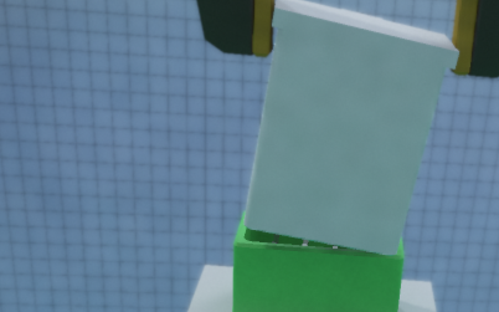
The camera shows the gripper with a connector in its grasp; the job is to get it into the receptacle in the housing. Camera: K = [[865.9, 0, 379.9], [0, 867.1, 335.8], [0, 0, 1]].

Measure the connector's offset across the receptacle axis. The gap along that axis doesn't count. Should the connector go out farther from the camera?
Yes

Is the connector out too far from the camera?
No
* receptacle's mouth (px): [321, 230]
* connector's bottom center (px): [320, 227]
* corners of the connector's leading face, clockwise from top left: [247, 198], [389, 226], [397, 258], [242, 228]
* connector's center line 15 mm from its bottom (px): [344, 116]
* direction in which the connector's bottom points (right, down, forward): [-0.23, 0.86, 0.45]
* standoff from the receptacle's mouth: 3.0 mm
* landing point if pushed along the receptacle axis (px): [318, 248]
